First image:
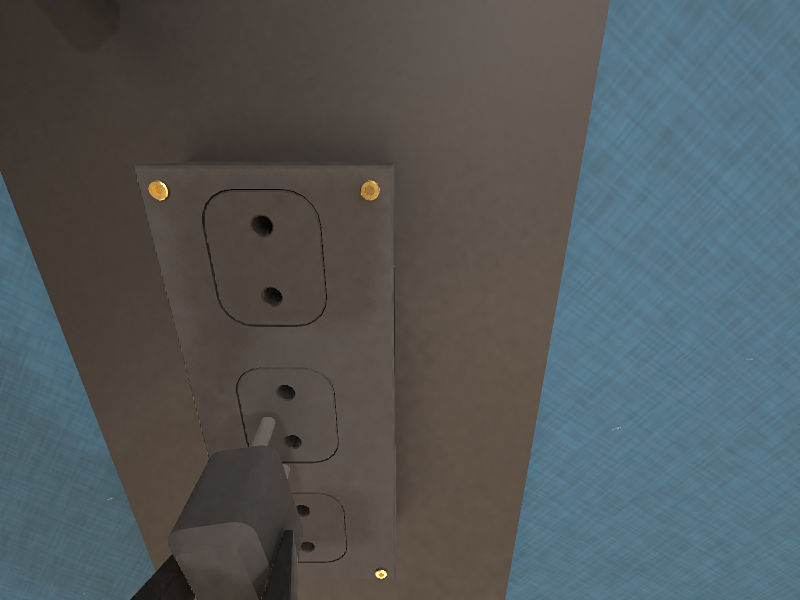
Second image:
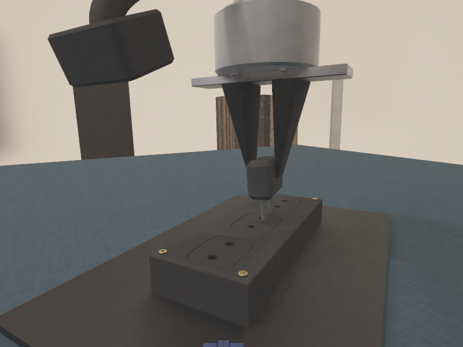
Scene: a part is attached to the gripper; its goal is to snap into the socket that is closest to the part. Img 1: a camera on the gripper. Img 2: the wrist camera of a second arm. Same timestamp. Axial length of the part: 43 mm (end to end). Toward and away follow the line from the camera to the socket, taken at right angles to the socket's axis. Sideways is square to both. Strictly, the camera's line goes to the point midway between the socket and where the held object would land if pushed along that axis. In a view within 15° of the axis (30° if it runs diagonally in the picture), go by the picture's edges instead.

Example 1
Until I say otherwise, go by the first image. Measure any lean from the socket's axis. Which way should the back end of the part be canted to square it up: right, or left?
It should be canted left.
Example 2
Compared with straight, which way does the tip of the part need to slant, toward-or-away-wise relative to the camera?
Toward the camera
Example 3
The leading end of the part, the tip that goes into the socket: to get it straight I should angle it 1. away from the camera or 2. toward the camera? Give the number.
2
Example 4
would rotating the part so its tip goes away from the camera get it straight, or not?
no
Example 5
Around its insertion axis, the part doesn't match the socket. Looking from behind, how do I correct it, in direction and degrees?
Clockwise by 7°
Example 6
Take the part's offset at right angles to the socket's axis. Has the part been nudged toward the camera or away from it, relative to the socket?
Away from it
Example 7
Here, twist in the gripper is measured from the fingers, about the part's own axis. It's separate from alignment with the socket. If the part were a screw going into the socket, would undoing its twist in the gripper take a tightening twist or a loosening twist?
It would take a tightening twist of 7 degrees.
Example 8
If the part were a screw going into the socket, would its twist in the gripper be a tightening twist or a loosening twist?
It would be a loosening twist of 7 degrees.
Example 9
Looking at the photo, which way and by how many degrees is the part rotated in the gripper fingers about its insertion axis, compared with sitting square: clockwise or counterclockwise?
counterclockwise, 7°
